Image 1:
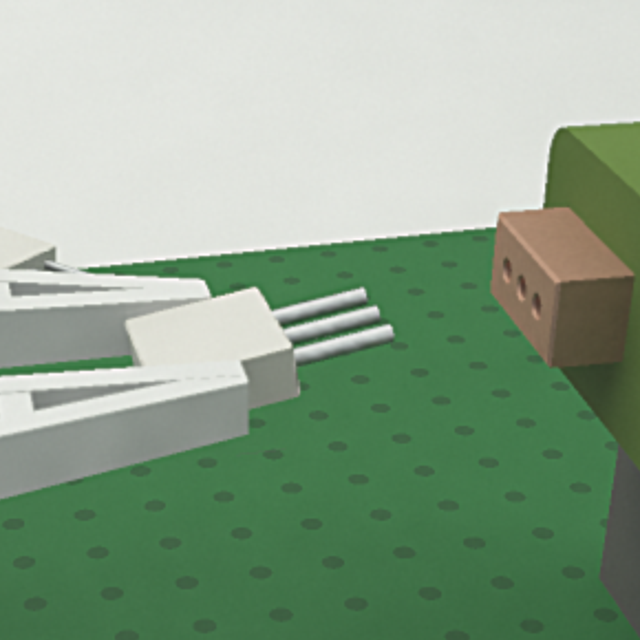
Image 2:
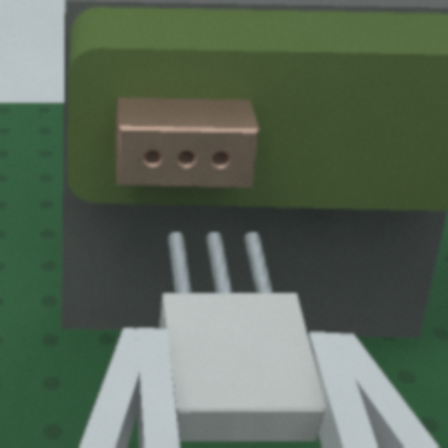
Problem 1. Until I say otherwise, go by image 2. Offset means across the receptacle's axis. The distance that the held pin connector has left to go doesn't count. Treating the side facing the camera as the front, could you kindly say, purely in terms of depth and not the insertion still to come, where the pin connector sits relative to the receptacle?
Behind it

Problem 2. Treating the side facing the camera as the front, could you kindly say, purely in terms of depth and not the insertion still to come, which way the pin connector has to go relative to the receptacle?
Toward the front

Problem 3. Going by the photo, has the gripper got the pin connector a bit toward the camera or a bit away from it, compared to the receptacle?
A bit away from the camera, 1 mm.

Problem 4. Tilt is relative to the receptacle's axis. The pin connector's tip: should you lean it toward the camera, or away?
away

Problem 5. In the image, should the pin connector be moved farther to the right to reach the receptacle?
No
